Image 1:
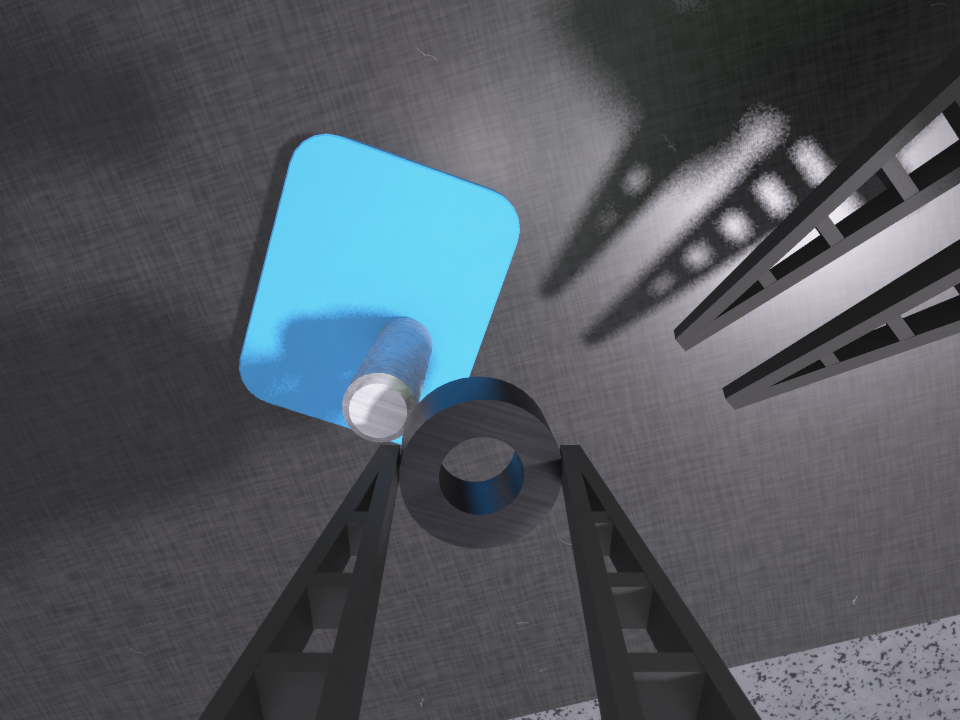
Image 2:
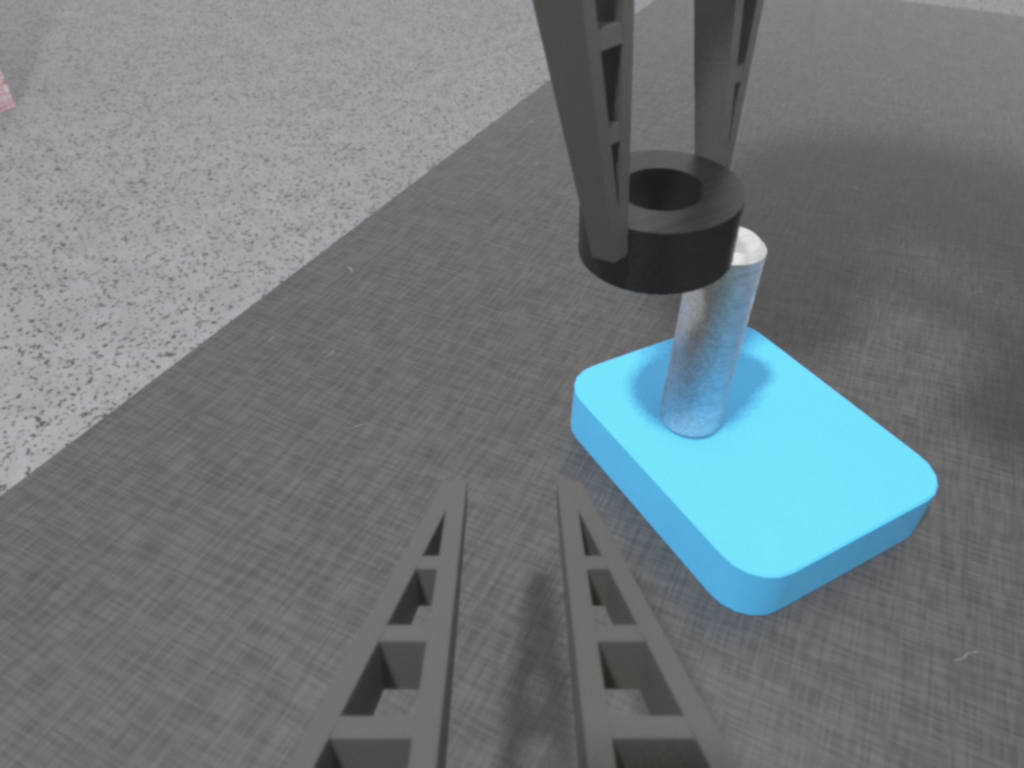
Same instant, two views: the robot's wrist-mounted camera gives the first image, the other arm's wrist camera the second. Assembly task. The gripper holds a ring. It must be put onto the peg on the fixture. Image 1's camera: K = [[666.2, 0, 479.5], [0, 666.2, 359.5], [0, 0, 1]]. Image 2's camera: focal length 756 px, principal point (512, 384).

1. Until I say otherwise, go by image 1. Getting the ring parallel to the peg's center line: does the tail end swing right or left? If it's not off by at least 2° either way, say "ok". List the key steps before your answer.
Leading end at (476, 446)
10 mm back along its center line: (479, 465)
If it were straight, that would be at (476, 465)
The difference has a component of 3.6 px right
At about 4.57 px/mm, that's 3.6 / 4.57 = 0.8 mm
Its tail end leans asin(0.8 / 10) = 5° that way, so its leading end points left
So: left
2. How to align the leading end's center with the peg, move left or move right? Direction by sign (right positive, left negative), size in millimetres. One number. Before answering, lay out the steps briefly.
Leading end at (476, 446), peg at (378, 411)
Gap along the axis ≈ 3.8 mm
Pushed straight on, it lands at (476, 440)
Its miss has a component of 102.1 px right
Scale that way ≈ 4.24 px/mm
Offset = 102.1 / 4.24 = 24.1 mm
So: -24.1
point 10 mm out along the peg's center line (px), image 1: (371, 427)
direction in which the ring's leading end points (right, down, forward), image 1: [-0.08, -0.29, 0.95]
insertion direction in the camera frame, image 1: [0.00, -0.29, 0.96]
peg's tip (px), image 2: (731, 238)
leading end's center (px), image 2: (654, 249)
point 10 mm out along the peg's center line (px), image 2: (740, 200)
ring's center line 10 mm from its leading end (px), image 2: (659, 210)
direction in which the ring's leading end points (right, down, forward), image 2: [0.04, 0.72, 0.69]
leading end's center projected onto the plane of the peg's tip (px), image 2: (652, 264)
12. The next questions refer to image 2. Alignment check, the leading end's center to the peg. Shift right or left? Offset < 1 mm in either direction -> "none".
right
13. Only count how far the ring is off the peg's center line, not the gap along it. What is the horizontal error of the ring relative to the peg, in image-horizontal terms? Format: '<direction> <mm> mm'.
left 16.7 mm
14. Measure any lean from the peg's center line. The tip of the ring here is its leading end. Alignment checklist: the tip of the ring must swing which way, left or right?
left
